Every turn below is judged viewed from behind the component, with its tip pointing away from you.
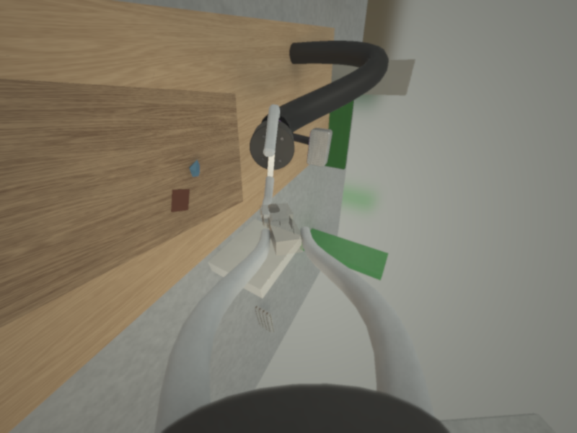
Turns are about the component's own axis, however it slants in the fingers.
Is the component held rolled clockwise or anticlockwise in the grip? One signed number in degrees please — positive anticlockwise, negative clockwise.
-4
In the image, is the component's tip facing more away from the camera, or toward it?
Away
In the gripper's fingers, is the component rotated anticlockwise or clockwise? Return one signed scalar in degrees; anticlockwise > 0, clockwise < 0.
-4
